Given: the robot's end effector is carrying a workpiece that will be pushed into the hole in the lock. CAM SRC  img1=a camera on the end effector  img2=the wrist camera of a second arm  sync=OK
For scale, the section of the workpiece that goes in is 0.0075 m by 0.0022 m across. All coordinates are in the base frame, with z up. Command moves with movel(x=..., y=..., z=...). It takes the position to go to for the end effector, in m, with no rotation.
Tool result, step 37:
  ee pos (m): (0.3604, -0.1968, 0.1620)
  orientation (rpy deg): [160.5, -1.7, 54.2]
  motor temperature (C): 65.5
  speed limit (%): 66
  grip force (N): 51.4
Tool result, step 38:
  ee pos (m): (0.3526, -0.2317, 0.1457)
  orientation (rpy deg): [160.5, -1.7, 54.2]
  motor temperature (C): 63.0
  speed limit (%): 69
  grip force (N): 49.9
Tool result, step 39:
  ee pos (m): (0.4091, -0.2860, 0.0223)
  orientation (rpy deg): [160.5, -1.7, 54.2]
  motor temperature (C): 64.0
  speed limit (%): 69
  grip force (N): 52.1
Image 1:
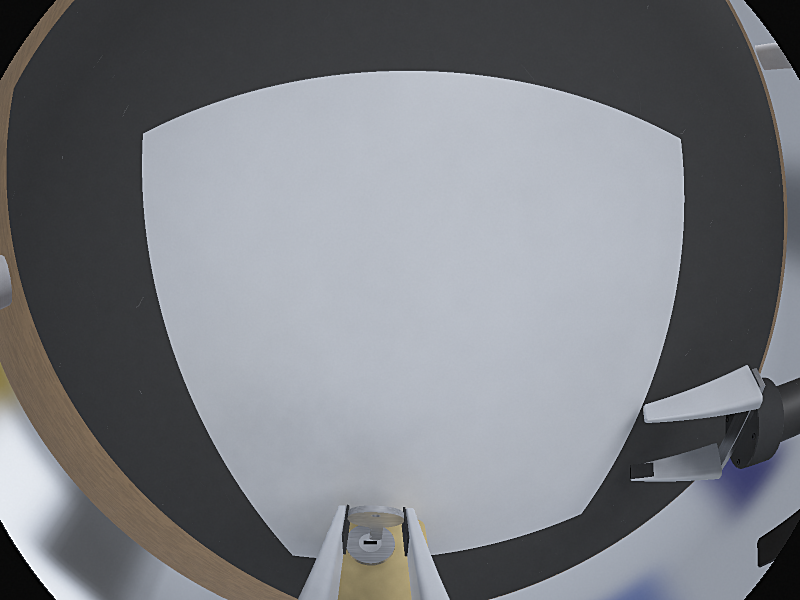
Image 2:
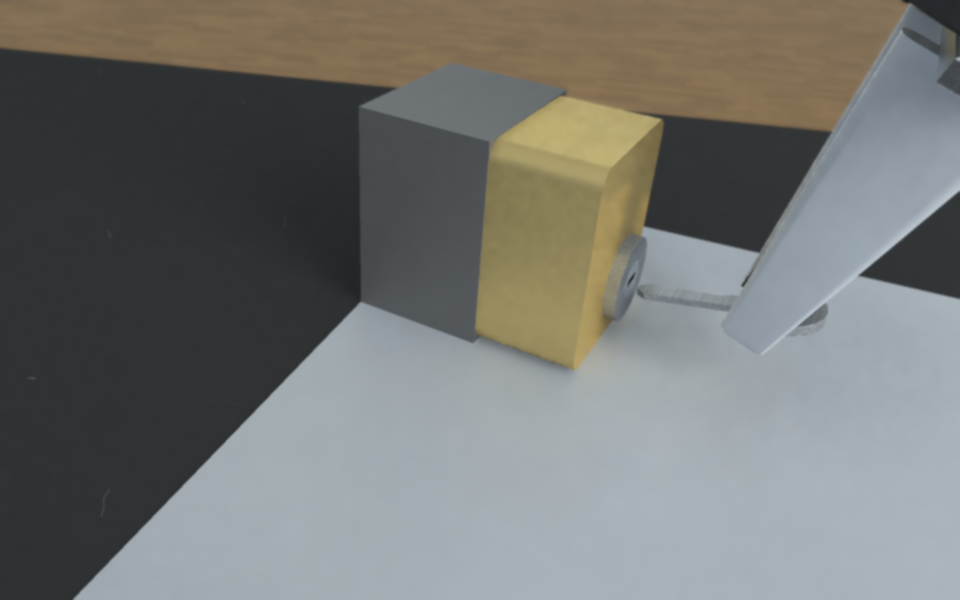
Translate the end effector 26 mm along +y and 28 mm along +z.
movel(x=0.4091, y=-0.2600, z=0.0503)
